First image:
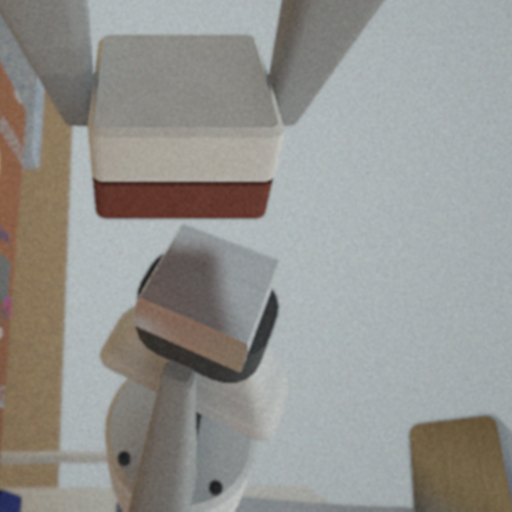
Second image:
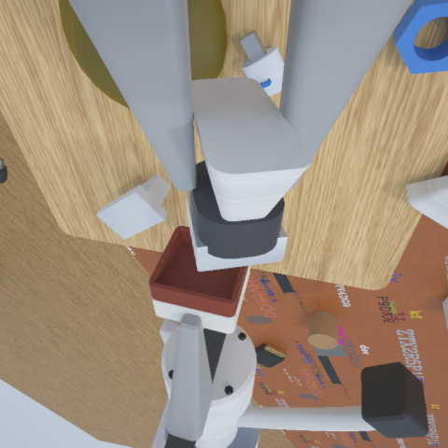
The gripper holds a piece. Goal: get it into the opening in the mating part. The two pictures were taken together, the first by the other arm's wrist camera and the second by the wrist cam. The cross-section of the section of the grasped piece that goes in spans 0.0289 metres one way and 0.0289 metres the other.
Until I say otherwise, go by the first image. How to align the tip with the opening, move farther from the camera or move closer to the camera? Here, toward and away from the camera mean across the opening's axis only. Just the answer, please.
Farther
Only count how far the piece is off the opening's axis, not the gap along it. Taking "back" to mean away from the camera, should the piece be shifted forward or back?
back
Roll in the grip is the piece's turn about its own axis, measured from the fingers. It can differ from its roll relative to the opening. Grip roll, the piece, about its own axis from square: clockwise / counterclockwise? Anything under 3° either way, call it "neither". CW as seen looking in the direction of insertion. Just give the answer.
Counterclockwise
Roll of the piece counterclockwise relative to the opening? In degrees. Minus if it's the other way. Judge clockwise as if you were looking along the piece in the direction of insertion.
26
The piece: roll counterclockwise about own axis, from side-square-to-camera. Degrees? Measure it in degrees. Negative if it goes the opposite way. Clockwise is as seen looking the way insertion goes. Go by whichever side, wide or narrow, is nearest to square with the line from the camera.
11
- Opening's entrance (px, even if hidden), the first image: (177, 161)
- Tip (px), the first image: (212, 277)
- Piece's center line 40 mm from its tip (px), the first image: (195, 357)
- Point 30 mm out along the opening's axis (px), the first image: (173, 241)
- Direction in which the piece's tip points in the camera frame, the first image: [0.04, -0.73, -0.68]
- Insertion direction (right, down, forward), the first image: [0.00, -0.73, -0.69]
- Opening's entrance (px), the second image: (203, 260)
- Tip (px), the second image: (231, 238)
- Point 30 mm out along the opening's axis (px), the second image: (200, 208)
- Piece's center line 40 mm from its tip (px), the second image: (237, 138)
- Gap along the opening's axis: 26.8 mm
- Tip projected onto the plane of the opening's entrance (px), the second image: (230, 284)
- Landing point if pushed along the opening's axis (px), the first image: (222, 205)
